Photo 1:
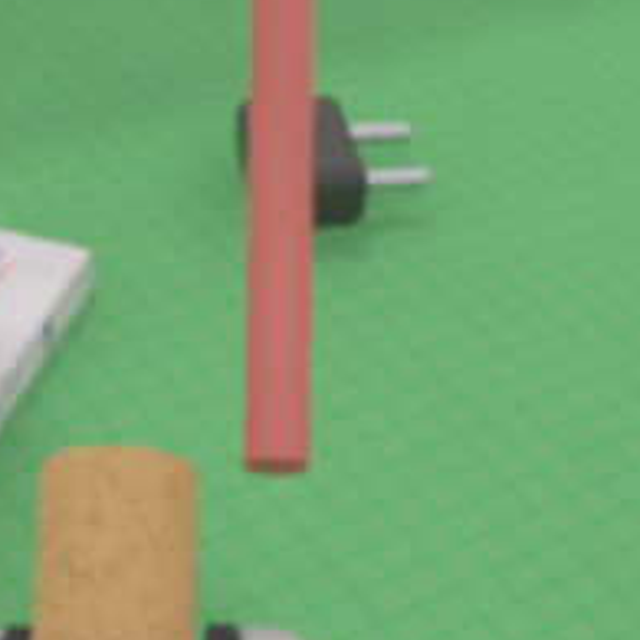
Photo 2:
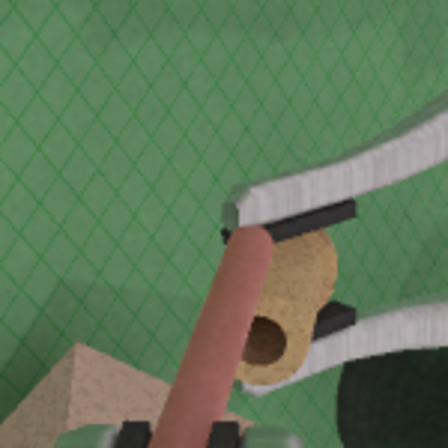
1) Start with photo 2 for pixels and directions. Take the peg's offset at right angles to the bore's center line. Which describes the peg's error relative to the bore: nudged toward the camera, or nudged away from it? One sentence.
It's nudged toward the camera.

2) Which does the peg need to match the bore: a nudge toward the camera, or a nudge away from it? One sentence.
It needs a nudge away from the camera.

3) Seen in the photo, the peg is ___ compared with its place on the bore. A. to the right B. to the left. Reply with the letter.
B

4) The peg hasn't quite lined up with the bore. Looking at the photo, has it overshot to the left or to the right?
It has overshot to the left.

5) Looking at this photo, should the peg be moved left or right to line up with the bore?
It should be moved right.
